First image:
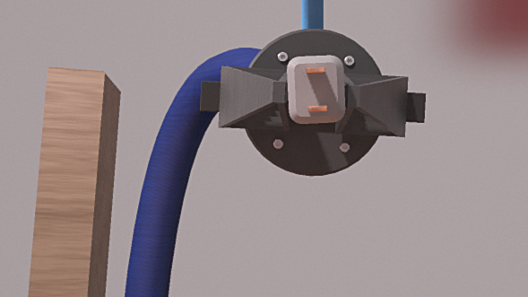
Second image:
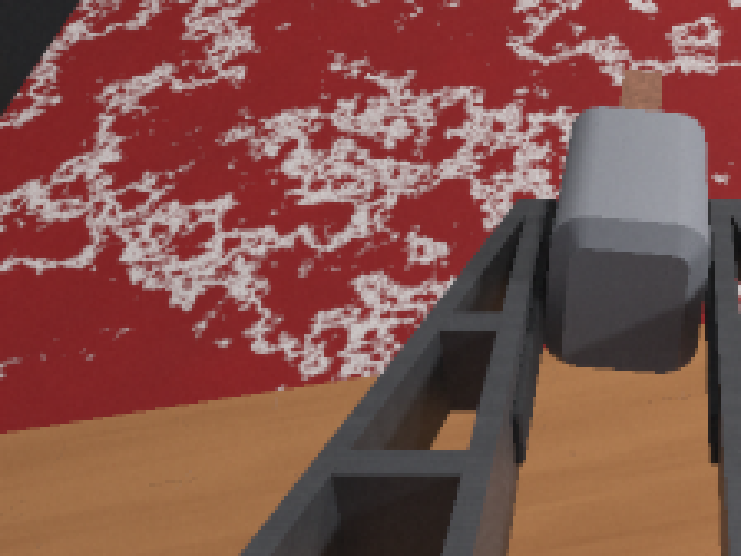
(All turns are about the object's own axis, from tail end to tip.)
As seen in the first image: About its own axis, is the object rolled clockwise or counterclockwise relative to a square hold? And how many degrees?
Counterclockwise, 5.8°
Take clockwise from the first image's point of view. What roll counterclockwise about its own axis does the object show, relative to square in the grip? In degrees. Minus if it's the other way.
5.8
